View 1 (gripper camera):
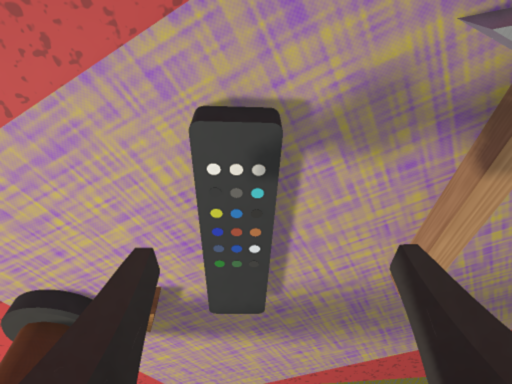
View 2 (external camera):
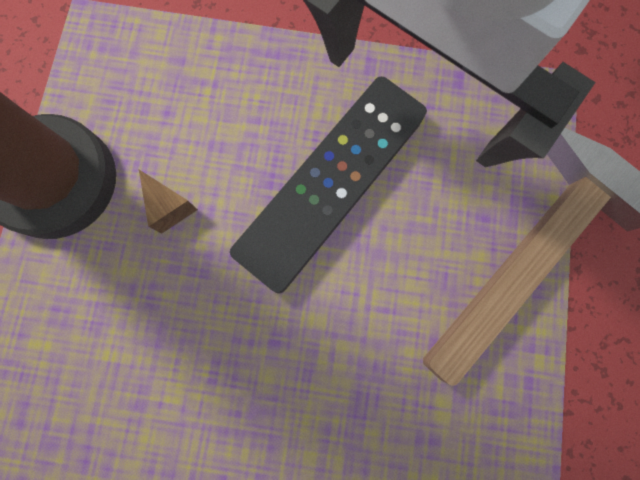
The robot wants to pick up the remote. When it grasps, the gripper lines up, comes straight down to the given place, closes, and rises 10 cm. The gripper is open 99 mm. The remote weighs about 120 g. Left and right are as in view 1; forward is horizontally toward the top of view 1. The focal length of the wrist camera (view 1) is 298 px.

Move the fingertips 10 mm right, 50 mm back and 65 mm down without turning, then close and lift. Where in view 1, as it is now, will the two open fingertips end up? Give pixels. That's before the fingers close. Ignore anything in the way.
[209, 230] and [352, 228]

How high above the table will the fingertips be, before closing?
6 mm

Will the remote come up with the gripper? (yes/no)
no
